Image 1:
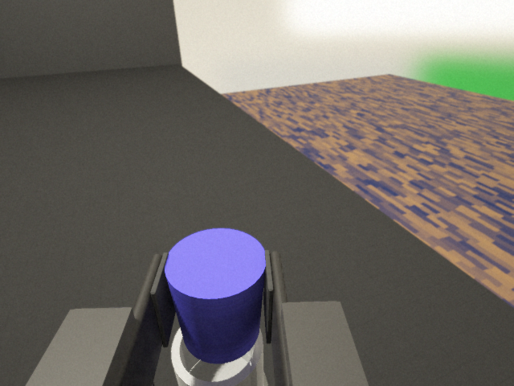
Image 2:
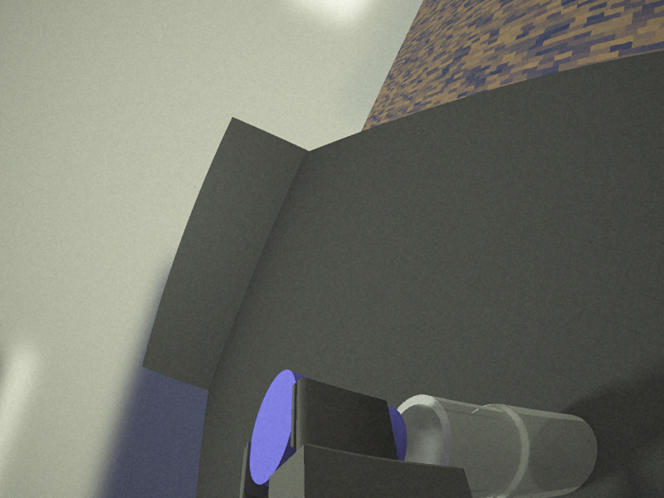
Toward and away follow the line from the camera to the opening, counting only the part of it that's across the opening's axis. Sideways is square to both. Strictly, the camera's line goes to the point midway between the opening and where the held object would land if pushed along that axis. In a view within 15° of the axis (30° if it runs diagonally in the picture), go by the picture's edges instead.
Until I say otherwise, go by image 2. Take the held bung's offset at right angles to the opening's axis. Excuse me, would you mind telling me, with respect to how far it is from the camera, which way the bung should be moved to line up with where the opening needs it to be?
Farther from the camera

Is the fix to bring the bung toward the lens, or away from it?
Away from the lens, 5.0 mm.

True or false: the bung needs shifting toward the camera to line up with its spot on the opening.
False

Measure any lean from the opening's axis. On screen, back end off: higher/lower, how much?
Higher, 2°

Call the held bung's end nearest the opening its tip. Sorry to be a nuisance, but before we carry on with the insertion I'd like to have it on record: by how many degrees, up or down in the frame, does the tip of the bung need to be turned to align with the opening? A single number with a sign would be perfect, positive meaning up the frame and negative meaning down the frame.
+2°

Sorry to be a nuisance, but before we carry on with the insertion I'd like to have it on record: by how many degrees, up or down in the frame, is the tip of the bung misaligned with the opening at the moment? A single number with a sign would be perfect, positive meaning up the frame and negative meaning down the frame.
-2°

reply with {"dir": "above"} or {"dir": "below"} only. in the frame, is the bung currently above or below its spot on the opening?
{"dir": "below"}

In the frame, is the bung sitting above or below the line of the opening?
Below

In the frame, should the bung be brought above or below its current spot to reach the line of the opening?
Above
